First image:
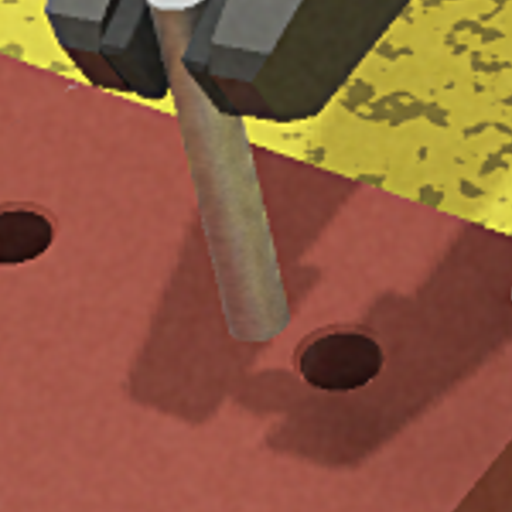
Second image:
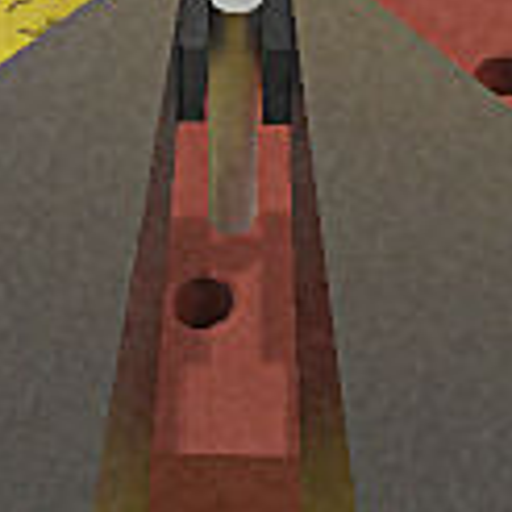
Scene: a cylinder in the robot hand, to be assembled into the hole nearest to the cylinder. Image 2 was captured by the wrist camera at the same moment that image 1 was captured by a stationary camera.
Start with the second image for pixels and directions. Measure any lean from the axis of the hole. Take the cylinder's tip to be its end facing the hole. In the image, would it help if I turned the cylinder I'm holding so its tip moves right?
Yes

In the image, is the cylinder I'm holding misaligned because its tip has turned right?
No

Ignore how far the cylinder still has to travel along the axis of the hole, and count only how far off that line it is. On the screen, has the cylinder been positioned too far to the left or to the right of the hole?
It has been positioned too far to the right.

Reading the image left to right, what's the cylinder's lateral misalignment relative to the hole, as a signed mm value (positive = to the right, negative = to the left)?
+4.5 mm

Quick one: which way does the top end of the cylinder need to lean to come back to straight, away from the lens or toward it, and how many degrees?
Away from the lens, 3°

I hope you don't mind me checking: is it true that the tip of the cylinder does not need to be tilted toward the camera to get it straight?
No

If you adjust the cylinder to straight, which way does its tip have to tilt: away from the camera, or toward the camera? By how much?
Toward the camera, 3 degrees

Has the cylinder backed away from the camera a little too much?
Yes

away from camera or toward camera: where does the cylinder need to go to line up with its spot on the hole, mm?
toward camera, 4.4 mm

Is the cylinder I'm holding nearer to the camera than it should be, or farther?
It's farther than it should be.
